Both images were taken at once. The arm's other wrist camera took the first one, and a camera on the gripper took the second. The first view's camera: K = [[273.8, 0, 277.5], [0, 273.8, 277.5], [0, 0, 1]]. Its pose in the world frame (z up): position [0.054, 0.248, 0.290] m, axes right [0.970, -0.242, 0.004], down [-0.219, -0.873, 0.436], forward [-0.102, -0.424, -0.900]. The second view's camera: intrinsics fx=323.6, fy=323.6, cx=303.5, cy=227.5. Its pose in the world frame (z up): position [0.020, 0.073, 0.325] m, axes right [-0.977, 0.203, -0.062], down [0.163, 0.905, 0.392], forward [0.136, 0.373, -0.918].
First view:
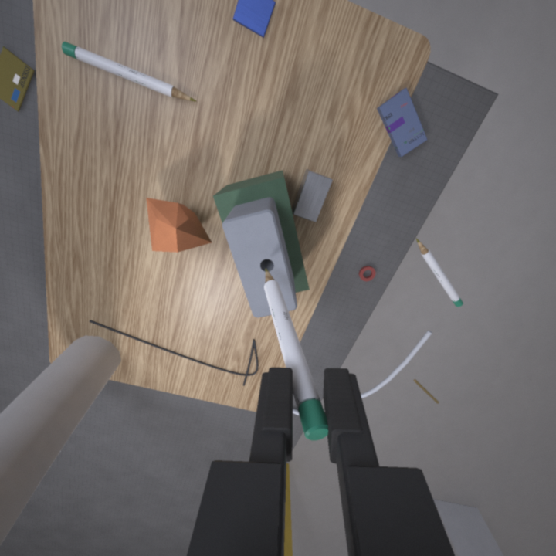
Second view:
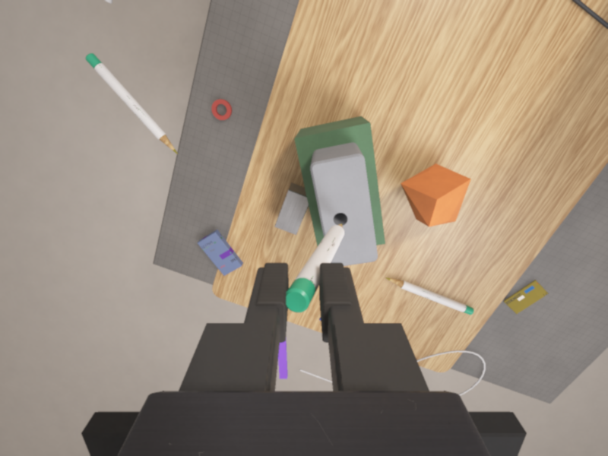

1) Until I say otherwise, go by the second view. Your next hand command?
Tilt the held object's rear end 9.6 degrees right and 9.6 degrees farther from the camera, pivoting on its leading end. Shift the held object 0.8 mm closer to the camera. Then guide it straight in.
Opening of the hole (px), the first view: (267, 265)
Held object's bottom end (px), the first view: (266, 269)
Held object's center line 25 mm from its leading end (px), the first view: (271, 287)
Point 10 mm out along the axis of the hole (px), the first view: (266, 270)
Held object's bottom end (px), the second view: (341, 224)
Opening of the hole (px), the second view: (340, 219)
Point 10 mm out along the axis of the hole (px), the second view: (341, 224)
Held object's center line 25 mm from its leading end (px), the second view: (336, 233)
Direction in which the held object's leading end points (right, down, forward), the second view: [0.25, -0.25, 0.94]
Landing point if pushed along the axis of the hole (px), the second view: (341, 220)
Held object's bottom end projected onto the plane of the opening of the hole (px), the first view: (266, 264)

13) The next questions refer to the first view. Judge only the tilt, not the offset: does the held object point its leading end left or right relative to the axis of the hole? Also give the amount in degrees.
11.9 degrees left
